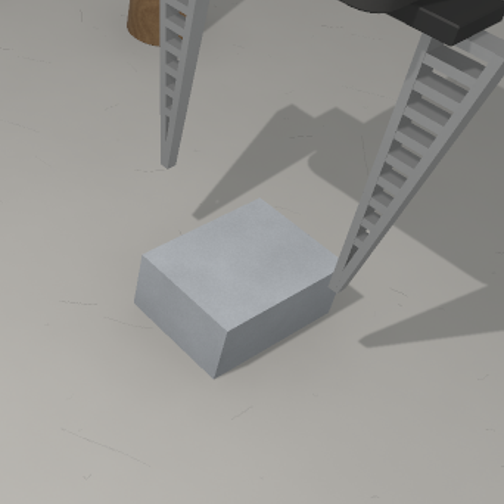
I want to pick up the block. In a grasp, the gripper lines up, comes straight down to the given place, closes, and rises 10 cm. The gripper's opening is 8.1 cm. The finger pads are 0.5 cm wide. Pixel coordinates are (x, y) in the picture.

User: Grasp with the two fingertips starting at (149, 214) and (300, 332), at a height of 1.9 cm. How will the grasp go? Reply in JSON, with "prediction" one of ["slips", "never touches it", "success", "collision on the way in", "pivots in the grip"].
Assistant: {"prediction": "success"}
